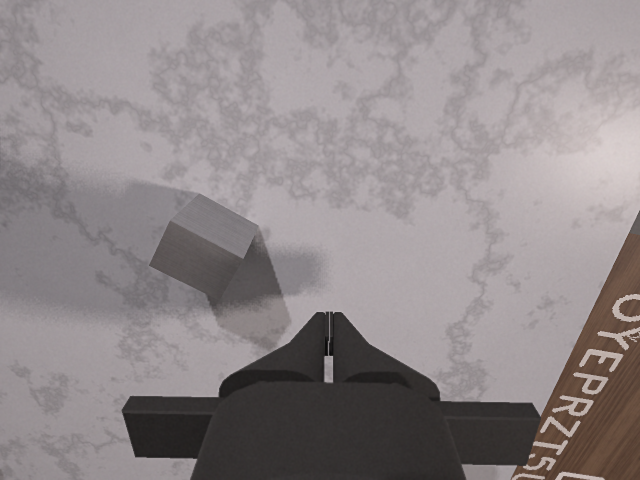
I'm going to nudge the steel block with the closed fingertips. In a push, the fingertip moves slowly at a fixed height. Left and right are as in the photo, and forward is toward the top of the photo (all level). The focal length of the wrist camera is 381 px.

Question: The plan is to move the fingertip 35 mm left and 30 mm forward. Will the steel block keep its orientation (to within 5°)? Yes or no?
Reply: No

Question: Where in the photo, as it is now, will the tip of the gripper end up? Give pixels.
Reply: (235, 251)

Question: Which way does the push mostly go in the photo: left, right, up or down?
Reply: left

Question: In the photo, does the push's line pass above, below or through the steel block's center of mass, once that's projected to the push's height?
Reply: Above it

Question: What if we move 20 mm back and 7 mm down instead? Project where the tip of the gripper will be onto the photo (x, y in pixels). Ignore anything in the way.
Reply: (328, 348)

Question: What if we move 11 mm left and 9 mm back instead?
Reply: (302, 337)
